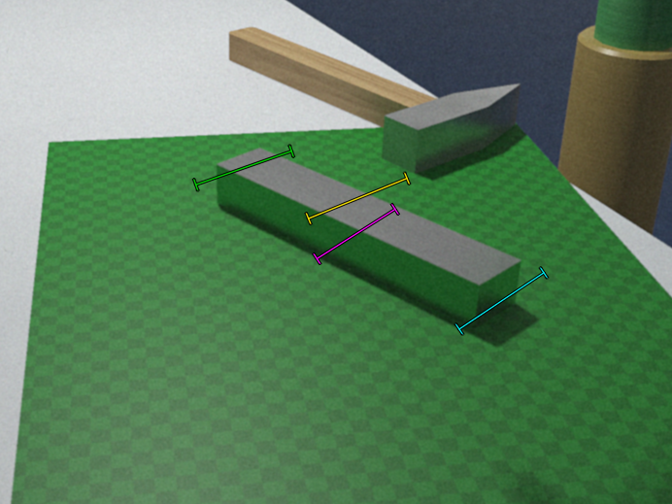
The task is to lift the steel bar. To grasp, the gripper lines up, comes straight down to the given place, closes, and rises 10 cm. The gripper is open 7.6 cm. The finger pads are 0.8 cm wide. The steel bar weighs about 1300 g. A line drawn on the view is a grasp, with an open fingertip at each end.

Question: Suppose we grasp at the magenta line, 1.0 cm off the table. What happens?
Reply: It's held firmly, and lifts cleanly.
